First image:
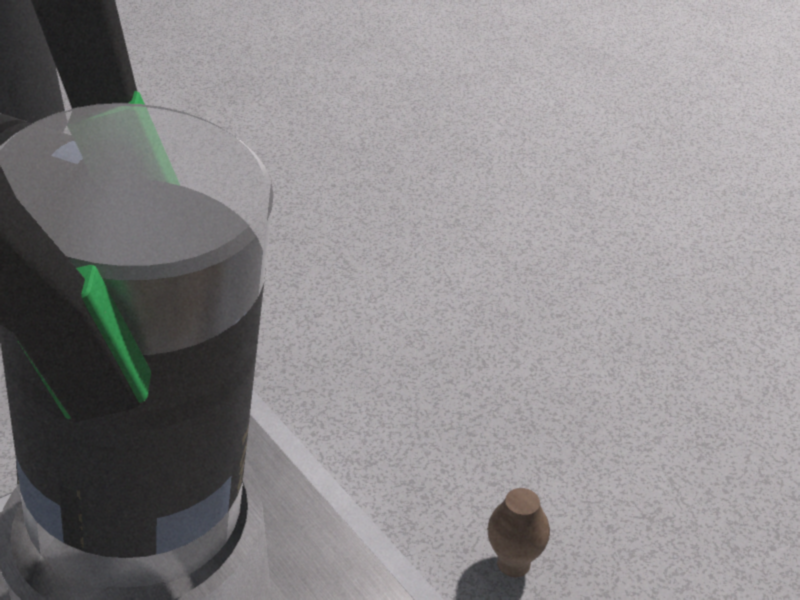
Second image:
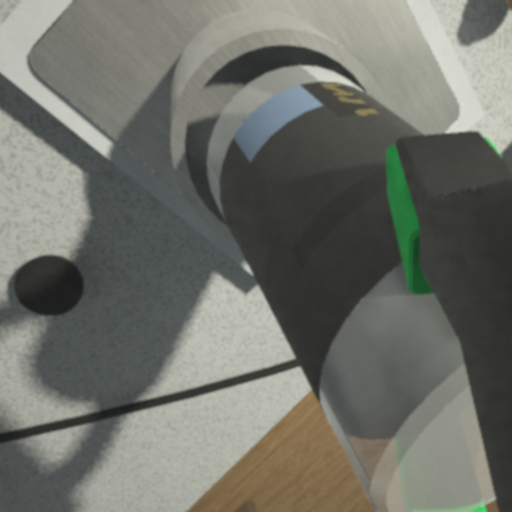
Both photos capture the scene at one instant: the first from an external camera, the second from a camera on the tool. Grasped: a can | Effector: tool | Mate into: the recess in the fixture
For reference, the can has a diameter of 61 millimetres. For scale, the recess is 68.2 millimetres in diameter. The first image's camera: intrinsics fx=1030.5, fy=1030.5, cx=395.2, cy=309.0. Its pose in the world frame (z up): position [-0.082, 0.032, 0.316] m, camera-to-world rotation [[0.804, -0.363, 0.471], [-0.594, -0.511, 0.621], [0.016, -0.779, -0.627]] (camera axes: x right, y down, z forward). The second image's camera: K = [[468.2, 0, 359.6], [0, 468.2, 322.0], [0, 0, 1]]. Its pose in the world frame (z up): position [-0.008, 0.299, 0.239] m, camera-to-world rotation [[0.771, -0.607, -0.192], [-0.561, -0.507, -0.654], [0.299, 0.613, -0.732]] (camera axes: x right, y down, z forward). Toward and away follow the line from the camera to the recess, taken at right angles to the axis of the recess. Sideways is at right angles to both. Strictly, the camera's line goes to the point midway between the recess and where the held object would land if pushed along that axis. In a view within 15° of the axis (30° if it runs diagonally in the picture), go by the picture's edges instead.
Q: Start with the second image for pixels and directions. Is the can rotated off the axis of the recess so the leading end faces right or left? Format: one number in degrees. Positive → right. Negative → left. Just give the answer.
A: -6
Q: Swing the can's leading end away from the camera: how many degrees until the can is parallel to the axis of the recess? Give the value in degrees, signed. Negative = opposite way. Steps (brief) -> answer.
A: If it were straight, the can would be seen about 23° from end-on
It's seen about 31° from end-on
Its tail end leans 31 - 23 = 8° away from the camera, so its leading end points toward the camera
Answer: 8
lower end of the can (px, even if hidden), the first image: [134, 500]
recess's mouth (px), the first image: [131, 514]
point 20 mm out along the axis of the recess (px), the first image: [121, 468]
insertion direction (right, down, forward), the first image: [-0.02, 0.78, 0.63]
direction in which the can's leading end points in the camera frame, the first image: [-0.17, 0.72, 0.68]
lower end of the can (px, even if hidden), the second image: [297, 162]
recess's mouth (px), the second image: [288, 157]
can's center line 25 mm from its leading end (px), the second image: [326, 196]
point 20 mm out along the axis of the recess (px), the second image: [300, 179]
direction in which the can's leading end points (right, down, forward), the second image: [-0.44, -0.63, 0.64]
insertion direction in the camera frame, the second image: [-0.30, -0.61, 0.73]
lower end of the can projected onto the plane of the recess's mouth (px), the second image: [294, 156]
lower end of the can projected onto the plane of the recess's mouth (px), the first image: [137, 514]
